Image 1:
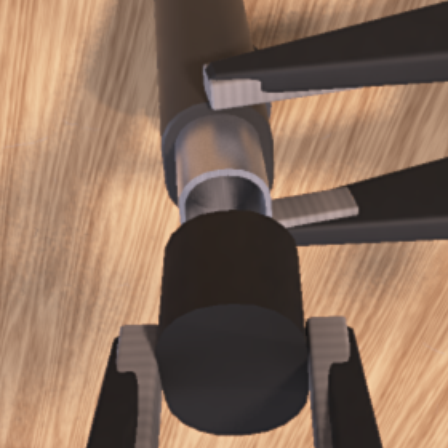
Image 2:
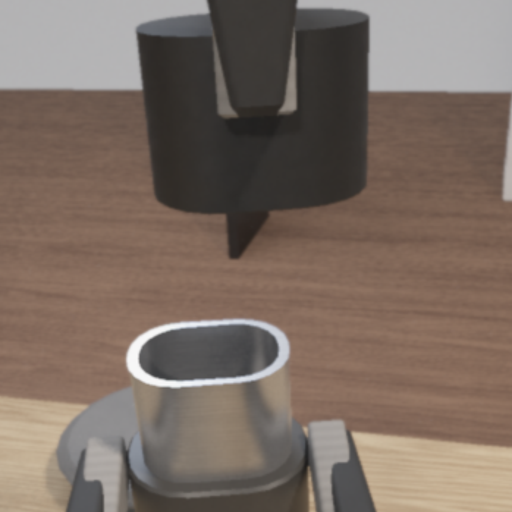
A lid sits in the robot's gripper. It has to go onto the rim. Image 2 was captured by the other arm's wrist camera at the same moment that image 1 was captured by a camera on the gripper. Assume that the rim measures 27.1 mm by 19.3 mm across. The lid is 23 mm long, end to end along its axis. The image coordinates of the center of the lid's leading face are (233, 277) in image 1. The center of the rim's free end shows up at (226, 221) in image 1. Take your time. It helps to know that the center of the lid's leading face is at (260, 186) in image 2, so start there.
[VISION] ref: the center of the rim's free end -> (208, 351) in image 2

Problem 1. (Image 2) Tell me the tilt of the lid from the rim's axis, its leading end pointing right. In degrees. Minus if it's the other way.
0

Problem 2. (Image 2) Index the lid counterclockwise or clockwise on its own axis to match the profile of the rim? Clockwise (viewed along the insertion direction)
clockwise

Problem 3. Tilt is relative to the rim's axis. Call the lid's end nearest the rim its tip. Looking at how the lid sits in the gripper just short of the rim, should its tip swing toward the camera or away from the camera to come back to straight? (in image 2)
Its tip should swing 5° away from the camera.

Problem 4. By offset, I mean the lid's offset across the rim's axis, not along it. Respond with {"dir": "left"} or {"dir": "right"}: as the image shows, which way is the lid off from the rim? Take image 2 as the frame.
{"dir": "right"}

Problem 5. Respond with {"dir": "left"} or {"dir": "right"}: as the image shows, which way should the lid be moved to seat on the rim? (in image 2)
{"dir": "left"}

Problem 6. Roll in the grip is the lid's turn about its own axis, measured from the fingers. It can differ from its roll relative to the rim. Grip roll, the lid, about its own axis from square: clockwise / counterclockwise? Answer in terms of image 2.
counterclockwise

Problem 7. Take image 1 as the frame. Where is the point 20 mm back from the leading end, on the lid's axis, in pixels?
(234, 360)

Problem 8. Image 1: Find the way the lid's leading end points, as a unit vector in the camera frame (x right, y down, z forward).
[-0.05, -0.65, 0.76]

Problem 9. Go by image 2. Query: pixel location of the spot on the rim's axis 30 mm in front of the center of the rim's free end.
(192, 181)

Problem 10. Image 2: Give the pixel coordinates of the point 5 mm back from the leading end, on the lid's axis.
(258, 153)

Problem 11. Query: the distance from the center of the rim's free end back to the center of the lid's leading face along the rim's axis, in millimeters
28.5 mm

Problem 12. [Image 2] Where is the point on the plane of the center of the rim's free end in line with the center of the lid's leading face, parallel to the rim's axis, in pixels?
(267, 345)

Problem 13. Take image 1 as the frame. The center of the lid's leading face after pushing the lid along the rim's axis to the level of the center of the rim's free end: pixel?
(221, 183)

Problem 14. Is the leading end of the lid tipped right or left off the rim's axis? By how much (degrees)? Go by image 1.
right, 5°

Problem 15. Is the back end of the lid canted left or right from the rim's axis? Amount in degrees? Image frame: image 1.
left, 5°
